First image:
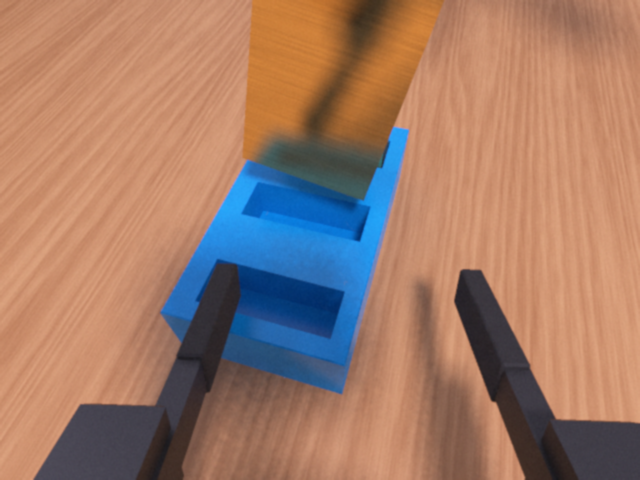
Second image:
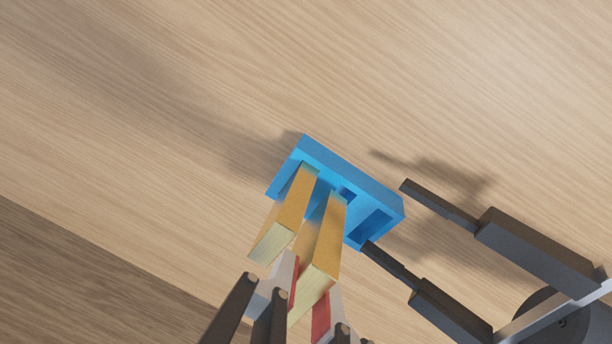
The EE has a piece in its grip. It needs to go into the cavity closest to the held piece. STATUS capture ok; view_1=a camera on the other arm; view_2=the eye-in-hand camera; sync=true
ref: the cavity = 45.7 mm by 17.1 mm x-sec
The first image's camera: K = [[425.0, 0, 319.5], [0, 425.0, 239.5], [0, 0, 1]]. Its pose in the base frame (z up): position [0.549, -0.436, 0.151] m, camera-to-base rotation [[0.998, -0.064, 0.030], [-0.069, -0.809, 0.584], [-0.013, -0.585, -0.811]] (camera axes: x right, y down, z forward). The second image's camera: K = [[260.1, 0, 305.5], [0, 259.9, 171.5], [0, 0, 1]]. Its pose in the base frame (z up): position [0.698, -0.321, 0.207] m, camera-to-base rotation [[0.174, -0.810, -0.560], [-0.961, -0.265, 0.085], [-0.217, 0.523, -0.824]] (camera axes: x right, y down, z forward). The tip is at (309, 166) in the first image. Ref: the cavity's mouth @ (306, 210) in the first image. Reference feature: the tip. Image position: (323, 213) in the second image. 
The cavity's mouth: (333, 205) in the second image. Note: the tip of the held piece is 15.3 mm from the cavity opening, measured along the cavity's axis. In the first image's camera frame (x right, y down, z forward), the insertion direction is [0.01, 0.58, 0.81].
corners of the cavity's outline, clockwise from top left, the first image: (257, 181), (370, 206), (360, 242), (240, 214)
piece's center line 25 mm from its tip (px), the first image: (323, 106)
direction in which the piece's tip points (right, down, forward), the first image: [-0.19, 0.60, 0.78]
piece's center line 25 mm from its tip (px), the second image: (319, 229)
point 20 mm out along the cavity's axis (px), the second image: (330, 221)
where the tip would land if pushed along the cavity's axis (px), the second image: (326, 201)
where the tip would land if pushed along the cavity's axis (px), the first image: (310, 195)

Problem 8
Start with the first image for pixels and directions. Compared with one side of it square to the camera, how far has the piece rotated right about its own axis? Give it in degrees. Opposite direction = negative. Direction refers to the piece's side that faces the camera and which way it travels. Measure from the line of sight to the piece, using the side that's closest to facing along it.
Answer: -9

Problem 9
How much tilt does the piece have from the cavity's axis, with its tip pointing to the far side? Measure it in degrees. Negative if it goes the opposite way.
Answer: -1

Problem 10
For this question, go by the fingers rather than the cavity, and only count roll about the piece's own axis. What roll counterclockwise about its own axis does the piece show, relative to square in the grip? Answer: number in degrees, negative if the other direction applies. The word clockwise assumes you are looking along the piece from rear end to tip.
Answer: 0

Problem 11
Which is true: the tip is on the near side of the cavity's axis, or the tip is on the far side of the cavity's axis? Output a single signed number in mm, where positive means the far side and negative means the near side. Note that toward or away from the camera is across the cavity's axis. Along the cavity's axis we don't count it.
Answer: 7.4

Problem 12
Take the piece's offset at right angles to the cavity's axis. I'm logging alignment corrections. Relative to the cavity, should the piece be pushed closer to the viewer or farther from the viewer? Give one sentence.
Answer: It should be pushed closer to the viewer.

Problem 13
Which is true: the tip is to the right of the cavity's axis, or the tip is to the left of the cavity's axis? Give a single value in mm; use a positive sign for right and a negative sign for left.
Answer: 2.0

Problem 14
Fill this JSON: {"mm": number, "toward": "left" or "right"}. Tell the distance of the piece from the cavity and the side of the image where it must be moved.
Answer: {"mm": 2.0, "toward": "left"}
